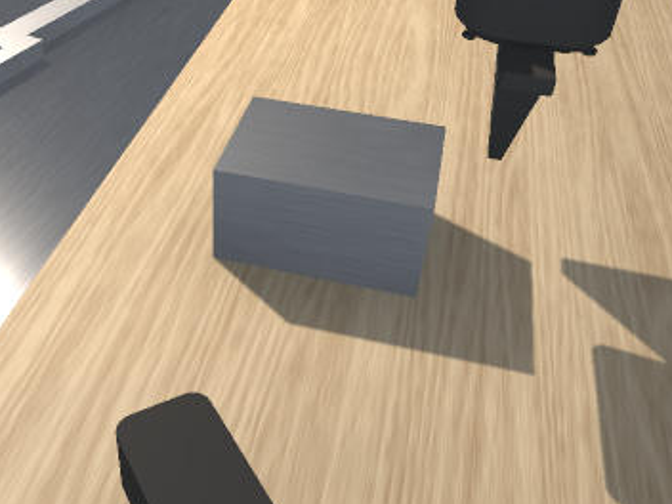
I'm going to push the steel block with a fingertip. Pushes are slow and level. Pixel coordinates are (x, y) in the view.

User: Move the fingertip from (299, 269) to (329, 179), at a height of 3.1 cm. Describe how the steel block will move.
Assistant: It slides along with almost no turn.
